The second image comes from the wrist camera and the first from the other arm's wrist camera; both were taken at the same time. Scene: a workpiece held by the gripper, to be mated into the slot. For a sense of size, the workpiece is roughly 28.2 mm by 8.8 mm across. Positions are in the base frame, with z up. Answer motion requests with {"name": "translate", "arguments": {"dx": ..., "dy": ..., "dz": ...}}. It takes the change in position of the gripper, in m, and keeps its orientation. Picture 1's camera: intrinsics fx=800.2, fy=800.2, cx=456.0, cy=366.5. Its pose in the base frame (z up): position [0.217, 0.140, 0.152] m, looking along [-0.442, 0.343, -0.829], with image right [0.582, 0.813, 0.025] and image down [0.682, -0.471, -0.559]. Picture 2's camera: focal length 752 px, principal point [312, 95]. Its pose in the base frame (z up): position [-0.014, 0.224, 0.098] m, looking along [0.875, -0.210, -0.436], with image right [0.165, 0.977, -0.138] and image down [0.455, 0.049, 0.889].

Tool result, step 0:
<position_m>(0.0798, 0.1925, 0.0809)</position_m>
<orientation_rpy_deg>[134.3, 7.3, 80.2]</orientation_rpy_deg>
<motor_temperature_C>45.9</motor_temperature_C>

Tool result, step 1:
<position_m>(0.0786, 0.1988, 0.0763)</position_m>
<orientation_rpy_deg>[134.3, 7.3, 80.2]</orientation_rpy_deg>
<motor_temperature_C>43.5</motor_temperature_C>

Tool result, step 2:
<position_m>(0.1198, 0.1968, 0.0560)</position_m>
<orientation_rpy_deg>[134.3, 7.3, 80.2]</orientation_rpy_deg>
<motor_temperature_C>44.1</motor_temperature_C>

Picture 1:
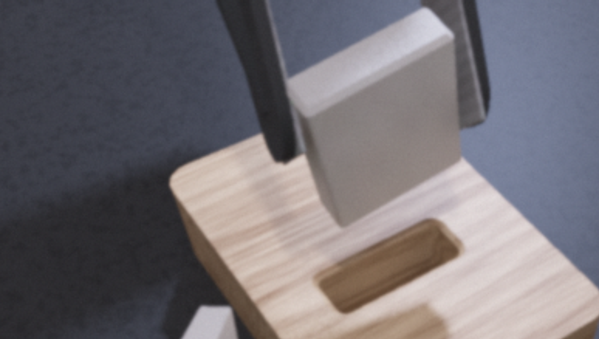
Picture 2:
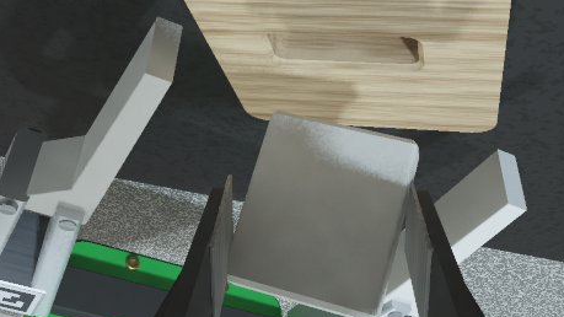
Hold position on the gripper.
{"name": "translate", "arguments": {"dx": 0.0000, "dy": 0.0000, "dz": 0.0000}}
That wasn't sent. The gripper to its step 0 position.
{"name": "translate", "arguments": {"dx": -0.0400, "dy": -0.0043, "dz": 0.0249}}
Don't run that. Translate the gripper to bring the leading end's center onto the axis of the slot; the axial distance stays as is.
{"name": "translate", "arguments": {"dx": 0.0032, "dy": -0.0036, "dz": 0.0000}}
